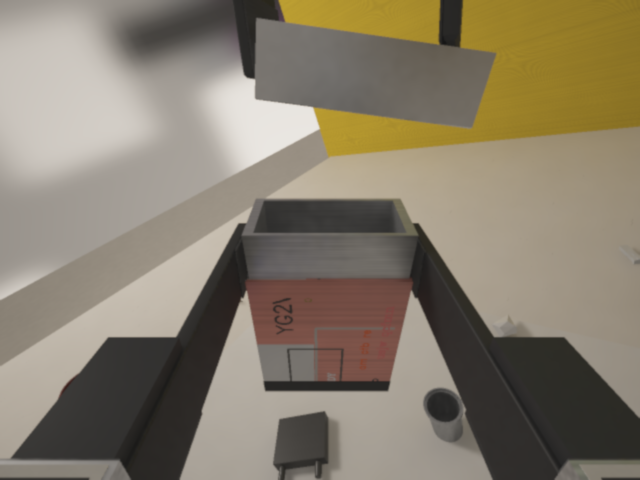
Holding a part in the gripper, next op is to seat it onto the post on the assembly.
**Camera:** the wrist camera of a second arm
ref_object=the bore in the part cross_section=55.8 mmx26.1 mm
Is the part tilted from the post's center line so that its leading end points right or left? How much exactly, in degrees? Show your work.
Leading end at (359, 111)
10 mm back along its center line: (365, 73)
If it were straight, that would be at (361, 73)
The difference has a component of 3.9 px right
At about 3.5 px/mm, that's 3.9 / 3.5 = 1.1 mm
Its tail end leans asin(1.1 / 10) = 6° that way, so its leading end points left
=> Left, 6°

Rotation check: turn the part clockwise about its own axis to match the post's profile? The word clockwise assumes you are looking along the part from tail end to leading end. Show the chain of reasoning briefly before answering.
Across its leading end, its midline runs from (264, 98) to (452, 123)
Matched to the post, that would run from (263, 98) to (451, 123)
So it's rolled about 2° clockwise
=> No

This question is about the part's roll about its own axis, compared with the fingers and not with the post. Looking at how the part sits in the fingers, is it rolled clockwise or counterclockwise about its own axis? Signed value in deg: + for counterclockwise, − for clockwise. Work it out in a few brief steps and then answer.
Across its leading end, its midline runs from (264, 98) to (452, 123)
Square in the fingers, that would run from (277, 98) to (459, 126)
So it's rolled about 23° counterclockwise
=> 23

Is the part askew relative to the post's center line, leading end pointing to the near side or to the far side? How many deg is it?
Near side, 8°

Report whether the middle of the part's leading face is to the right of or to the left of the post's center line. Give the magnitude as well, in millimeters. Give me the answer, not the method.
Right, 8.3 mm

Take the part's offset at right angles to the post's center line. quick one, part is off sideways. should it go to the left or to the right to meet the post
to the left

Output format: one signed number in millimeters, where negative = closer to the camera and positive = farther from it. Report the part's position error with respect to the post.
7.4

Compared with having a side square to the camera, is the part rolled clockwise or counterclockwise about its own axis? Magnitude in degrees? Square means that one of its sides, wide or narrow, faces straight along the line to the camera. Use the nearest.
Counterclockwise, 6°
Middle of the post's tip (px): (329, 215)
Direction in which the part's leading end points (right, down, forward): [-0.12, 0.89, 0.44]
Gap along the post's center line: 32.6 mm
